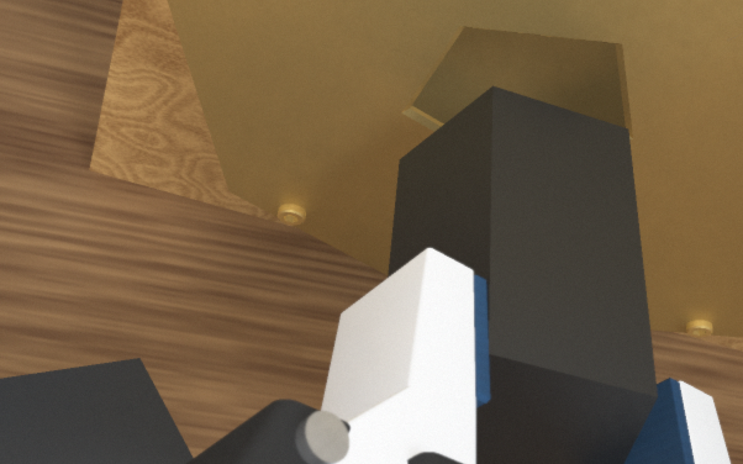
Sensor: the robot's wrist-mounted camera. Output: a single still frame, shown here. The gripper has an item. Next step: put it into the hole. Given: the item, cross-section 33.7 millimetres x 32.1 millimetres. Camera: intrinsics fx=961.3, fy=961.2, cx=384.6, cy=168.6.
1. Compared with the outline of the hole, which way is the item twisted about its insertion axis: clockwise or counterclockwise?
It's twisted clockwise.
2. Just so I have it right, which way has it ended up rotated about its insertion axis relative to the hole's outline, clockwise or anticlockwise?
Clockwise
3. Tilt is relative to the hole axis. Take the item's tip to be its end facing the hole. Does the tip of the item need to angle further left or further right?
Further right
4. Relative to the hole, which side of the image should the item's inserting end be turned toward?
Right
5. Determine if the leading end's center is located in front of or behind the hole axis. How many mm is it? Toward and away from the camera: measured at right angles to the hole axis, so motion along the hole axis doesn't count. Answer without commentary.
3.7 mm behind
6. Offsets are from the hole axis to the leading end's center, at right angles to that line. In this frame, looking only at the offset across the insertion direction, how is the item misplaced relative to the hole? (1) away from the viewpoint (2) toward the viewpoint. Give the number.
1
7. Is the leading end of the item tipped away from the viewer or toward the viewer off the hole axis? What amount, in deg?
7° away
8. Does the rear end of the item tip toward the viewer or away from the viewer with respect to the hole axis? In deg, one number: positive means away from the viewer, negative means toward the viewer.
-7
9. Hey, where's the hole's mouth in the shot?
(523, 103)
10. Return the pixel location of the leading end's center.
(517, 168)
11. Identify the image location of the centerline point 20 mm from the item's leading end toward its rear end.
(518, 280)
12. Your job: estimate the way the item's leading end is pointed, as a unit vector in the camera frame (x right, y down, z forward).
[0.08, -0.76, 0.65]
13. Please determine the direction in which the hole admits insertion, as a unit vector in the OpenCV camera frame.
[0.11, -0.83, 0.55]
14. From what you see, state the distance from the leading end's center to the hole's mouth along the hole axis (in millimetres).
9.6
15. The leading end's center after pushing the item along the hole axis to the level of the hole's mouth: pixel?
(519, 117)
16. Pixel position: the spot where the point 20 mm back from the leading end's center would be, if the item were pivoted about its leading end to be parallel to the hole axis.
(512, 288)
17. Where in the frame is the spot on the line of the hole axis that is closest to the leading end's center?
(521, 154)
